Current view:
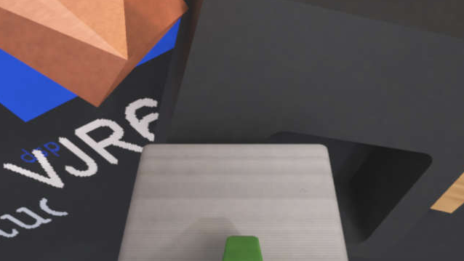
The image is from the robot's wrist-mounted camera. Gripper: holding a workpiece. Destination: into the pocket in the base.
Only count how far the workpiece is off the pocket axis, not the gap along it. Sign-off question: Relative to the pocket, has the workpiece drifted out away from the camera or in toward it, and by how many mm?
In toward the camera, 11.7 mm

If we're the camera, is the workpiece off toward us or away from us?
toward us

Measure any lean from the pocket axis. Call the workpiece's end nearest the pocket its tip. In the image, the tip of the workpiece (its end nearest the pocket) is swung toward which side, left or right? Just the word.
right

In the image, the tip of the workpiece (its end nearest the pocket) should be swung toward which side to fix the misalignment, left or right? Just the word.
left

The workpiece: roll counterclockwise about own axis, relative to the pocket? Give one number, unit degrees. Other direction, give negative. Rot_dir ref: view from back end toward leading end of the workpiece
16

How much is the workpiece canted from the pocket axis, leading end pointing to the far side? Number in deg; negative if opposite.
1

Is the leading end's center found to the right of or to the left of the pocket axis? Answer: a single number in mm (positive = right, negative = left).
-18.9

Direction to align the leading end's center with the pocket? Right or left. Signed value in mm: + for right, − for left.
18.9

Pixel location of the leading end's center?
(235, 196)

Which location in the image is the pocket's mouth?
(323, 195)

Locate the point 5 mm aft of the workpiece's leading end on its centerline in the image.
(235, 217)

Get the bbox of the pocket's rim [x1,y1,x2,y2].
[223, 128, 438, 245]

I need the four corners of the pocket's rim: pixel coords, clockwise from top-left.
(271, 128), (438, 155), (362, 245), (223, 230)

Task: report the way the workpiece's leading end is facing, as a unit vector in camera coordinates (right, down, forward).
[0.00, -0.64, 0.77]

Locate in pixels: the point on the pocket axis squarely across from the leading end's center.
(328, 216)

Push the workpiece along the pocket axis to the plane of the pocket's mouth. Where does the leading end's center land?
(234, 175)
